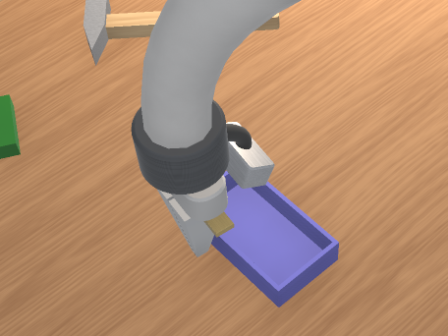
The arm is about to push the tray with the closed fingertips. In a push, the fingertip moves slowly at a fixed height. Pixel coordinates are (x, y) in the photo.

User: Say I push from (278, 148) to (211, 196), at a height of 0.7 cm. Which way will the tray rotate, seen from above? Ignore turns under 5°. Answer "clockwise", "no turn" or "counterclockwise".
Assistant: counterclockwise
